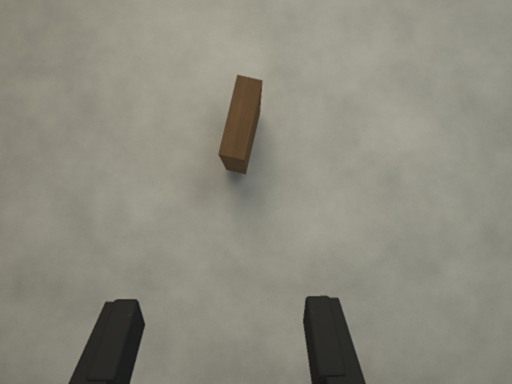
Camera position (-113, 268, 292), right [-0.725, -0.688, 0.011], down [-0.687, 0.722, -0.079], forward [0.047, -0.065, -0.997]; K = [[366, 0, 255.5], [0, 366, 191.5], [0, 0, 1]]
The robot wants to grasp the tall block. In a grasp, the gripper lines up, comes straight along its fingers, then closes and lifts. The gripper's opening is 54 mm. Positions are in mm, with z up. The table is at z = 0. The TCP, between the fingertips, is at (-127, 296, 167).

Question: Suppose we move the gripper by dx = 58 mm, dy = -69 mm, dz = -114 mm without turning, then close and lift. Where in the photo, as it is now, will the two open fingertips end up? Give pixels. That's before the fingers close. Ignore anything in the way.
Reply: (205, 130) and (286, 129)

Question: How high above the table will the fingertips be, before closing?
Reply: 53 mm

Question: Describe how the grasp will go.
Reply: It's held firmly, and lifts cleanly.

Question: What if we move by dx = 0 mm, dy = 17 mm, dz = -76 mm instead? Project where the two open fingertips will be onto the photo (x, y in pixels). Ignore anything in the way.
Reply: (161, 301) and (262, 299)

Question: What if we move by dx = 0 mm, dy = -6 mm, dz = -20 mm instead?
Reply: (168, 288) and (306, 286)

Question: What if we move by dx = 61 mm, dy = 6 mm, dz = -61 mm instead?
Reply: (83, 207) and (190, 205)
